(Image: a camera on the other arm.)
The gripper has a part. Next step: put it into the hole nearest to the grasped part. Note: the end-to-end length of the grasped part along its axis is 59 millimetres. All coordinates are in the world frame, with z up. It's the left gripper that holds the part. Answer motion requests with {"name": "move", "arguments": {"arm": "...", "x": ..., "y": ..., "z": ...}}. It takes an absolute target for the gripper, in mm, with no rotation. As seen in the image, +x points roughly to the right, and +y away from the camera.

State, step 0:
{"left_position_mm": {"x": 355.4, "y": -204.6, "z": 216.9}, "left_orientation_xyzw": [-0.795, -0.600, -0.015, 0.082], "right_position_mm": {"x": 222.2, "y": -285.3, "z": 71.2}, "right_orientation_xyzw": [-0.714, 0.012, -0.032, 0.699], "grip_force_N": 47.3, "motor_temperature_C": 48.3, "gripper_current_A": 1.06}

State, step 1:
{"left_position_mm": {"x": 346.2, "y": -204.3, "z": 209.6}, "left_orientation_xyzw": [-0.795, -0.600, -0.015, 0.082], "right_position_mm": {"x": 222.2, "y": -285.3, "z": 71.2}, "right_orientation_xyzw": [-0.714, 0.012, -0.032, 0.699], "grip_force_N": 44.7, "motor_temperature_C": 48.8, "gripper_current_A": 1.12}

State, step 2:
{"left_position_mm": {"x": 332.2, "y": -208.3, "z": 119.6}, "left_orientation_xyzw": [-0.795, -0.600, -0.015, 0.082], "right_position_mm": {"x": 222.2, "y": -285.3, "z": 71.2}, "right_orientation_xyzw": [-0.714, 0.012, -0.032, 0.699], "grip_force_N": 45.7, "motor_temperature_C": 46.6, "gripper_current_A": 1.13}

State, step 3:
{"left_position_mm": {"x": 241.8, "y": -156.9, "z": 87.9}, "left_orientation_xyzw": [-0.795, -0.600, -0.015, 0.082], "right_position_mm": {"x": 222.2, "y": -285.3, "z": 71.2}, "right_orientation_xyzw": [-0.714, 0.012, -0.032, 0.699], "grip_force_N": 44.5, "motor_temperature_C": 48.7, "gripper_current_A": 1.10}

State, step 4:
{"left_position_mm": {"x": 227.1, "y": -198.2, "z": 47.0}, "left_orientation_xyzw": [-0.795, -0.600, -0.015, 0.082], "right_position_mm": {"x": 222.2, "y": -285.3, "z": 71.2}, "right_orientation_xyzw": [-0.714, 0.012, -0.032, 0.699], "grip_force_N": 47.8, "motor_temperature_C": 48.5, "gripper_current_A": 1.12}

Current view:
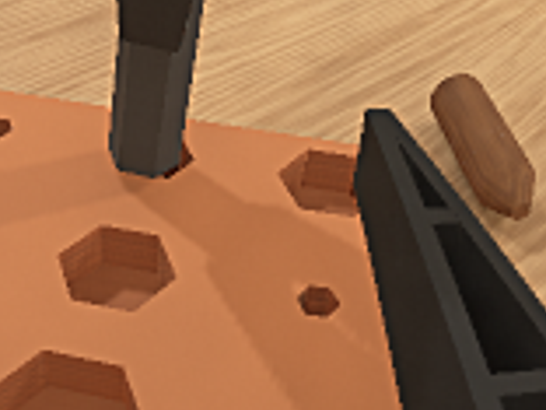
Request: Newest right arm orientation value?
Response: [-0.714, 0.012, -0.032, 0.699]
